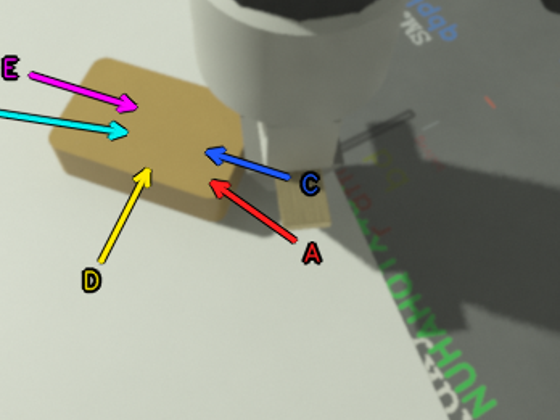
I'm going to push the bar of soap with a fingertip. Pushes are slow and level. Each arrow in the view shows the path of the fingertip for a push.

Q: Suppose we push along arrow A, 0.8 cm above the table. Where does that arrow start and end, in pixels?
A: From (294, 240) to (213, 183)

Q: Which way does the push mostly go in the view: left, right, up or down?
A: left

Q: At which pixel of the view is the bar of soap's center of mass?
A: (157, 137)

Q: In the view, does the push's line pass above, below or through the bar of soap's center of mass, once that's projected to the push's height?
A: Through it

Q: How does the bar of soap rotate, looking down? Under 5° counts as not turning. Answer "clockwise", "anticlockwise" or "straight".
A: straight
